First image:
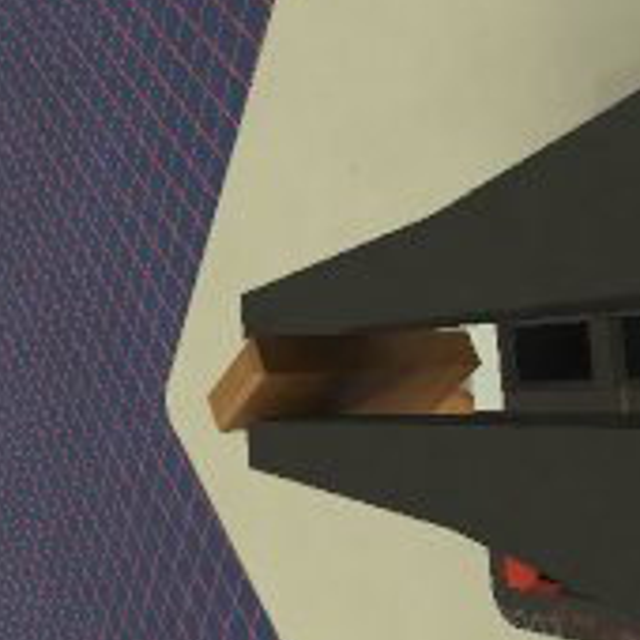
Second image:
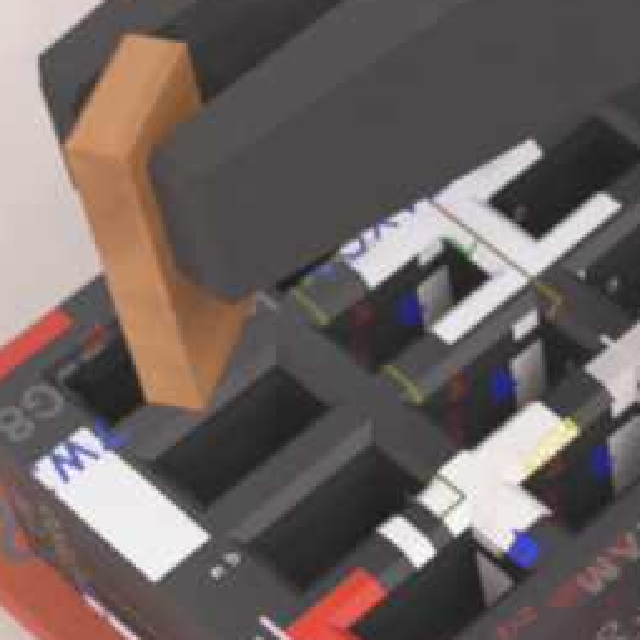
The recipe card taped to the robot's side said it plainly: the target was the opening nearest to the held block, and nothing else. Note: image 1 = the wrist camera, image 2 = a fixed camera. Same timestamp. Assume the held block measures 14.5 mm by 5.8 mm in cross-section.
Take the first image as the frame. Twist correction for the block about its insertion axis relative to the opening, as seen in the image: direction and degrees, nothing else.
clockwise 29°
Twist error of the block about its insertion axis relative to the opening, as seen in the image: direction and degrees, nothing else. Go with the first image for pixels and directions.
counterclockwise 29°
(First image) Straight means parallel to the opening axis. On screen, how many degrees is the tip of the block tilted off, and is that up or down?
3°, down
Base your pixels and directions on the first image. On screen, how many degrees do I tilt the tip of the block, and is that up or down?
3°, up
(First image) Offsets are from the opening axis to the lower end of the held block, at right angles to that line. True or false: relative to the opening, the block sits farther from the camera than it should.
True
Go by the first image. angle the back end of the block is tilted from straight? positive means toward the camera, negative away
+2°
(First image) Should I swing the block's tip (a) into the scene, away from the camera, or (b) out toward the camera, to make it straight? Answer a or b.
b
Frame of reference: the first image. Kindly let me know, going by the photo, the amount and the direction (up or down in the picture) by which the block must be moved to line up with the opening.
Up, 1 mm
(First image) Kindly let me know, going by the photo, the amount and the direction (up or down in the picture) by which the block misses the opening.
Down, 1 mm
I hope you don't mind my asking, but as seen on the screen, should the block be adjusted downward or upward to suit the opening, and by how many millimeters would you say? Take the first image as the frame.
Upward, 1 mm
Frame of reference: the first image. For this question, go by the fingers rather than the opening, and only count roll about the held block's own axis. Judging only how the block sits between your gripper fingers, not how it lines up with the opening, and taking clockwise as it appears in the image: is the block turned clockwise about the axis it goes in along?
No
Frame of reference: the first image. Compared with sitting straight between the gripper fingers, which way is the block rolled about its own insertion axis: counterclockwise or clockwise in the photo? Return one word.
counterclockwise
